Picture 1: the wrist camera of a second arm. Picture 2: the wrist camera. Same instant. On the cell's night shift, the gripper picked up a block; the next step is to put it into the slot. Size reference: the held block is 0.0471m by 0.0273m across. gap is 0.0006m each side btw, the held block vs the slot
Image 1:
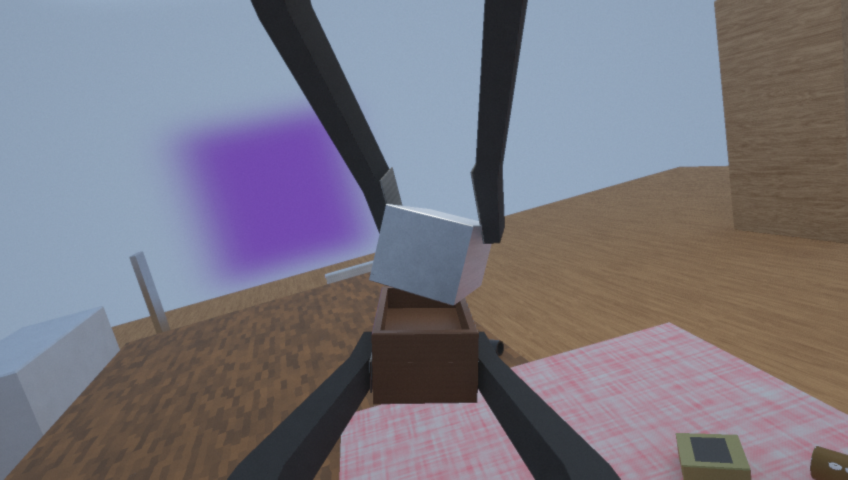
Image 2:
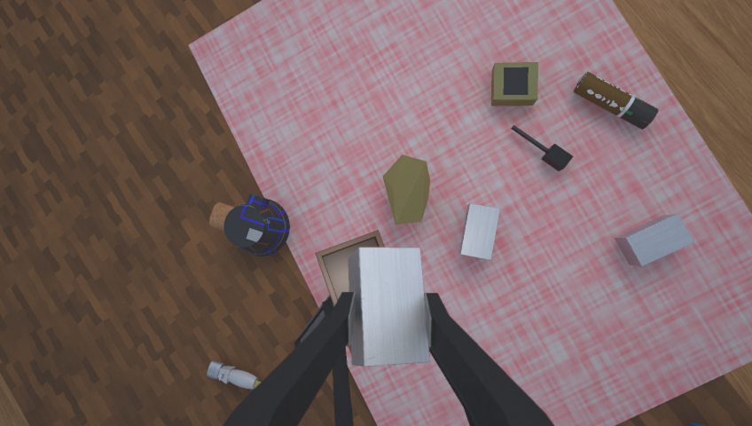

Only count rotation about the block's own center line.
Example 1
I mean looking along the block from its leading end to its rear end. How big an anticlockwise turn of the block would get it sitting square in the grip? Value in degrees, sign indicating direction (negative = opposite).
4
